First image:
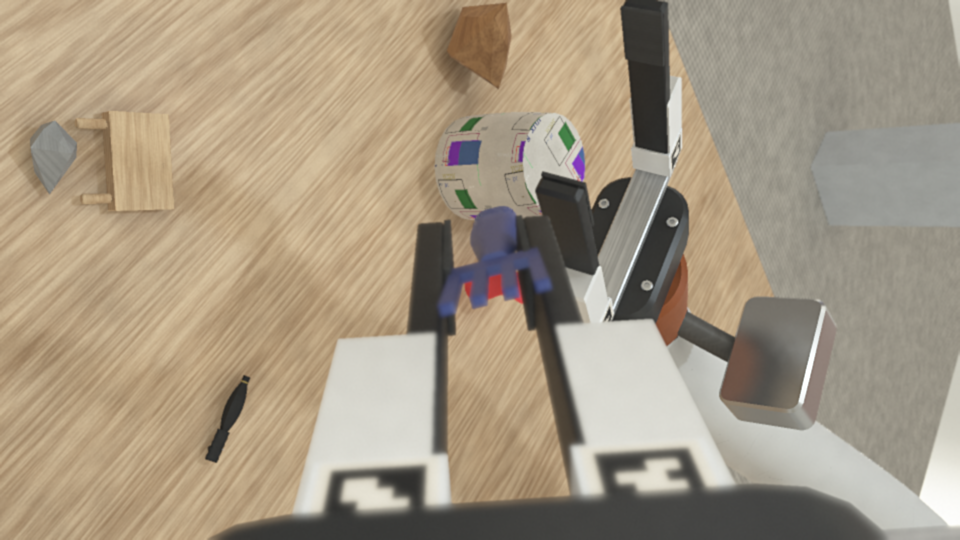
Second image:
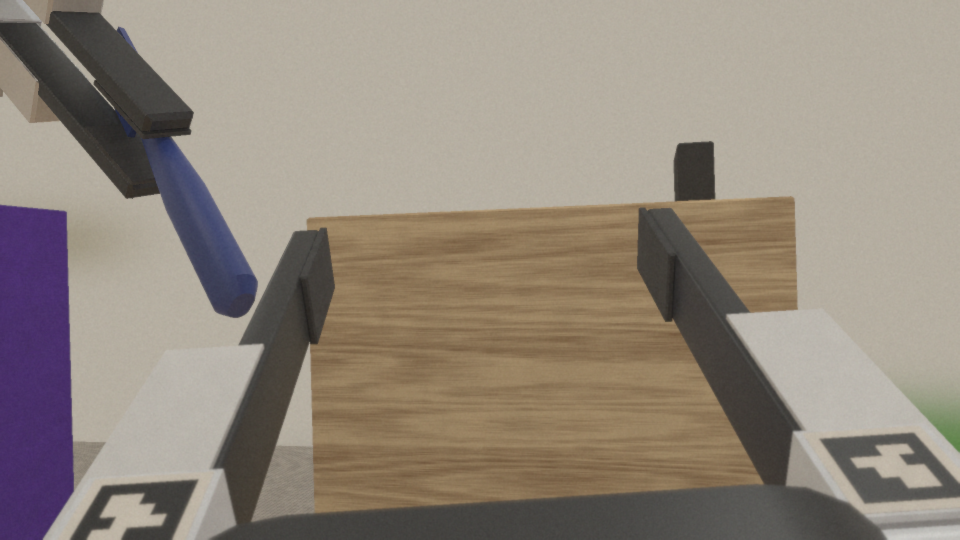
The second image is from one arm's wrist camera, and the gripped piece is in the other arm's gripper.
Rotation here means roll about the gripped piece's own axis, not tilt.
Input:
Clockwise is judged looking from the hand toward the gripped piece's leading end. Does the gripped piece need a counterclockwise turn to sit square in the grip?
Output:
no
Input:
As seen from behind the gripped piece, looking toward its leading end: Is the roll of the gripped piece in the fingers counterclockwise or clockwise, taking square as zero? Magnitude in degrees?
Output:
counterclockwise, 11 deg
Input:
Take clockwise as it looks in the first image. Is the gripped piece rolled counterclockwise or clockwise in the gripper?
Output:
counterclockwise
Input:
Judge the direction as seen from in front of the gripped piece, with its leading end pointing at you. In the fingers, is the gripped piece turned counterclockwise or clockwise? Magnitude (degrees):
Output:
clockwise, 11 deg
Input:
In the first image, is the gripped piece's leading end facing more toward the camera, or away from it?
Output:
away
